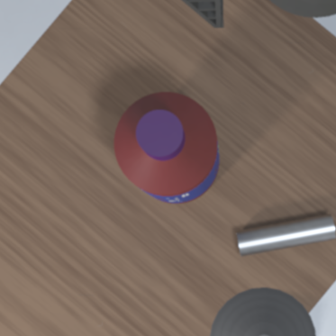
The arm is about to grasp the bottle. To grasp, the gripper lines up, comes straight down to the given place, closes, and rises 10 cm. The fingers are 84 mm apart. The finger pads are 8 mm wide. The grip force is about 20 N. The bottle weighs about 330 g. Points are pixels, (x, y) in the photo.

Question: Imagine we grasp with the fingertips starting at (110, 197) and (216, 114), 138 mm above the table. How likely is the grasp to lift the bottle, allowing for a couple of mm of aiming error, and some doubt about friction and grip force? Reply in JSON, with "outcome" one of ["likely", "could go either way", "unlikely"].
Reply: {"outcome": "could go either way"}
